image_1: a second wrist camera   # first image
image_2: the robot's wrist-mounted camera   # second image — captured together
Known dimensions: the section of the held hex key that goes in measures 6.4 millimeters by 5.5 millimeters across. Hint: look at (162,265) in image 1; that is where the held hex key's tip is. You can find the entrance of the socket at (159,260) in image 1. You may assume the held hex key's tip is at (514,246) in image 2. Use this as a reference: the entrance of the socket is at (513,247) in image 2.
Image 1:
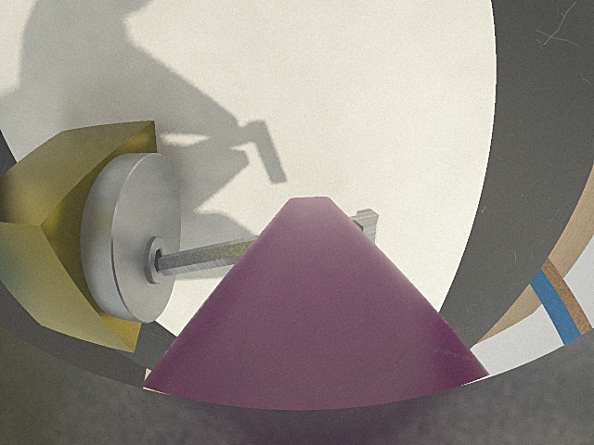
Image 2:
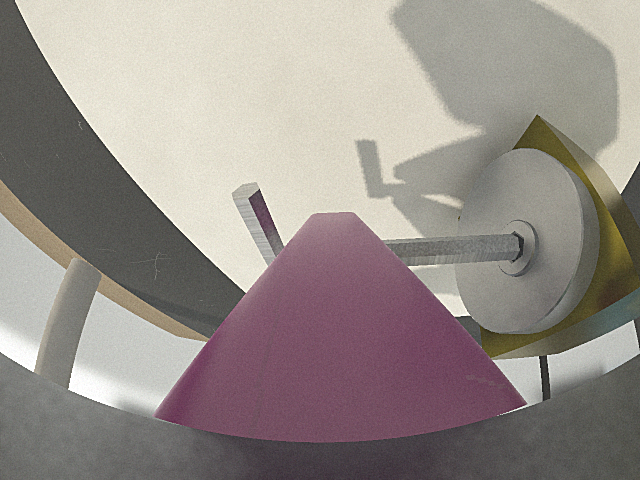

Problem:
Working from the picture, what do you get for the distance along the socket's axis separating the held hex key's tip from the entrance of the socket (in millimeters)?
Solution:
1 mm
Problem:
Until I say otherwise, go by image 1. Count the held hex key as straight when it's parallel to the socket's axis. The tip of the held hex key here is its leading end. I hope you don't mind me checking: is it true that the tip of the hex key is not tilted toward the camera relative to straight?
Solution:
Yes
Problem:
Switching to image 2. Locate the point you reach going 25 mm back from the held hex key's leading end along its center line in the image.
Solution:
(419,251)
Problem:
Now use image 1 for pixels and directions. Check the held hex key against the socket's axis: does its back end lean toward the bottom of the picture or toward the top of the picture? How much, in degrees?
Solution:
Up, 12°
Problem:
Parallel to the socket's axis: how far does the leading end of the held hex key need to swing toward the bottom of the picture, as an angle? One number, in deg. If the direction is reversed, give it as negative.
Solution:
-12
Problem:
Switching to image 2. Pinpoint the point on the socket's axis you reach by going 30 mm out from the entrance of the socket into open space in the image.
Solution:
(411,220)
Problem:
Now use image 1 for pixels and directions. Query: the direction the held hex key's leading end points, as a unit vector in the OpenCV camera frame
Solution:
[-0.98, 0.20, 0.08]
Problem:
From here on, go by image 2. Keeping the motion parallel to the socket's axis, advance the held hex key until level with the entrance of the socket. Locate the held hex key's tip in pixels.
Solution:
(517,247)
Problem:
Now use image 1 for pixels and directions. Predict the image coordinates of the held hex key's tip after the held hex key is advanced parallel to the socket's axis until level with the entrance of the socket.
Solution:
(159,265)
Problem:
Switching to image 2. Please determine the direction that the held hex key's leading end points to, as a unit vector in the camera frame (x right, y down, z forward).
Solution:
[0.98, -0.05, -0.20]
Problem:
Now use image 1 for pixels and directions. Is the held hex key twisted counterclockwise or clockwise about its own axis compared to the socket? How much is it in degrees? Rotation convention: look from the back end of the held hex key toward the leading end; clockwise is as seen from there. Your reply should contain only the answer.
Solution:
Counterclockwise, 8°
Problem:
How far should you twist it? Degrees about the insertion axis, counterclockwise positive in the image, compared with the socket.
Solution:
-8
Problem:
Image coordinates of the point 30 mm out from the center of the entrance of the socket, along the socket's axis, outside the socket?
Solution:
(257,267)
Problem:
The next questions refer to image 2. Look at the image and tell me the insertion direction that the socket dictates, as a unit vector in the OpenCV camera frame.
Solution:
[0.98, 0.17, 0.10]
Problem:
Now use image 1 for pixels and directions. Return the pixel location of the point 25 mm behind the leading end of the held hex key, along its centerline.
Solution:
(237,251)
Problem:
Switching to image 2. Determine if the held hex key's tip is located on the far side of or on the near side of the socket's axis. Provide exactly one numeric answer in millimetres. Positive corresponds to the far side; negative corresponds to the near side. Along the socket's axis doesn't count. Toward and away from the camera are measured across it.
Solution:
-2
